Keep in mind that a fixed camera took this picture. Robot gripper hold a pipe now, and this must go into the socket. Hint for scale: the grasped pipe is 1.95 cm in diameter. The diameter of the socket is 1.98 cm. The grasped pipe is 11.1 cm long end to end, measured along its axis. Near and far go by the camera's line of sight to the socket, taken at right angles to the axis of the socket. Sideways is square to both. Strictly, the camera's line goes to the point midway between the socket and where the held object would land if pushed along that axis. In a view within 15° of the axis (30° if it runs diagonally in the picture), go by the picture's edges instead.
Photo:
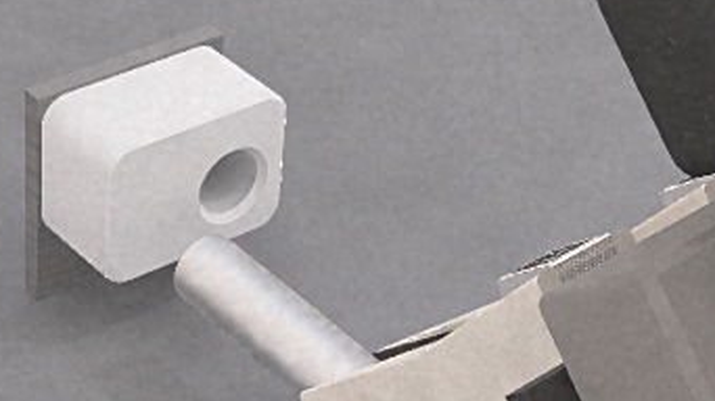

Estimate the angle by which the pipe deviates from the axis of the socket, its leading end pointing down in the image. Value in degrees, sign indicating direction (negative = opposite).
0

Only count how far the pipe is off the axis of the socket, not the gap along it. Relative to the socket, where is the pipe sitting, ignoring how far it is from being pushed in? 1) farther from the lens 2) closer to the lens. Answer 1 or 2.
2

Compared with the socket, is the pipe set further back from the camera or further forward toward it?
Further forward

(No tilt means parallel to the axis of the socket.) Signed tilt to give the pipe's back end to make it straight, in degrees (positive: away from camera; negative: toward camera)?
-2°

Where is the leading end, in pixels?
(203,266)

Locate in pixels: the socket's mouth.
(233,185)

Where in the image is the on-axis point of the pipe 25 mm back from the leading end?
(264,317)

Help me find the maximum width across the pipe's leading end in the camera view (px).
75

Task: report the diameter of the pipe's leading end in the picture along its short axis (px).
45

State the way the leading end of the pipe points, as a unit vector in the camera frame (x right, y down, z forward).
[-0.58, -0.47, 0.67]

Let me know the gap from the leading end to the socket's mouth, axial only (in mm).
21

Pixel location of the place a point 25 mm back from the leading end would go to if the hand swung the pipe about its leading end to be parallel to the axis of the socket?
(262,315)

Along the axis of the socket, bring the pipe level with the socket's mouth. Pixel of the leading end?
(155,226)

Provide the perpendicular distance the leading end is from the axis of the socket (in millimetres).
26
